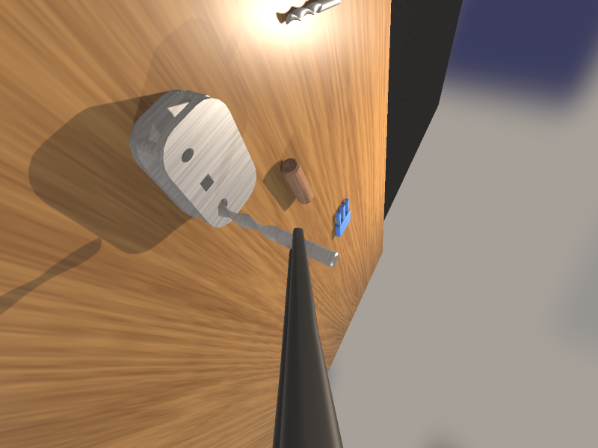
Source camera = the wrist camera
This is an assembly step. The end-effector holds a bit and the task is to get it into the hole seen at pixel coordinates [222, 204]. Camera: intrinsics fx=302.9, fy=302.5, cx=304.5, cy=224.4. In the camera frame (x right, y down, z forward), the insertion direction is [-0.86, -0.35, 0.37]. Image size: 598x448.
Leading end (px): (220, 209)
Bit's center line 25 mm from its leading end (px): (262, 228)
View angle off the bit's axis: 53°
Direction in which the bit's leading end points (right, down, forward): [-0.86, -0.35, 0.37]
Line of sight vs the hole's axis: 53°
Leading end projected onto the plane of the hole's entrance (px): (211, 205)
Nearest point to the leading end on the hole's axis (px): (231, 208)
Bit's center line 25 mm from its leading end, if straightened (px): (262, 228)
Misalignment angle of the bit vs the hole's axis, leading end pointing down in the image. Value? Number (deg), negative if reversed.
0
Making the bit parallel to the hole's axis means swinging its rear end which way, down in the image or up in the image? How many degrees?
0°
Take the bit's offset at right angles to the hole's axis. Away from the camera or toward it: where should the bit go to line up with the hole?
Away from it
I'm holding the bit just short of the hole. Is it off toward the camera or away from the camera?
It's off toward the camera.
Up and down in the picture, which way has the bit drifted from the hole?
Down
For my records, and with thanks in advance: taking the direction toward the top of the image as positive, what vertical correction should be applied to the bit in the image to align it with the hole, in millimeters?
+2.7 mm
